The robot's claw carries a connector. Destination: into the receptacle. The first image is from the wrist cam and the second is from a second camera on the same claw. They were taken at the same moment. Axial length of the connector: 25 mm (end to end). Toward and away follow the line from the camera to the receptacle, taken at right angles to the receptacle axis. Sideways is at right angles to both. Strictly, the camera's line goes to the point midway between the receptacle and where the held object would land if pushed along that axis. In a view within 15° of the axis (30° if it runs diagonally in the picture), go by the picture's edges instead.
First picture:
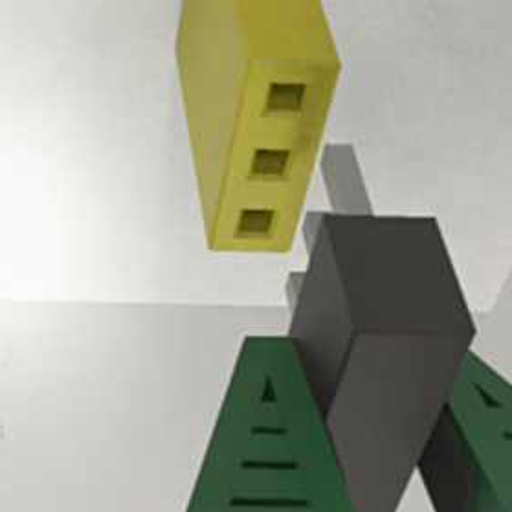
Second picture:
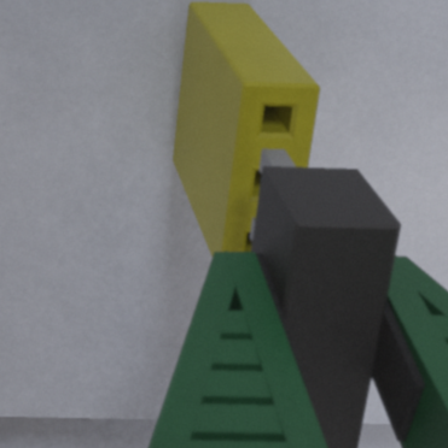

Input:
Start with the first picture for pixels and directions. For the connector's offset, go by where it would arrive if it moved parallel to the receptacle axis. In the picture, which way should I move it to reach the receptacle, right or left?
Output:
left
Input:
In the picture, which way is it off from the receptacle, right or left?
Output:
right
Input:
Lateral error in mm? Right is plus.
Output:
3 mm
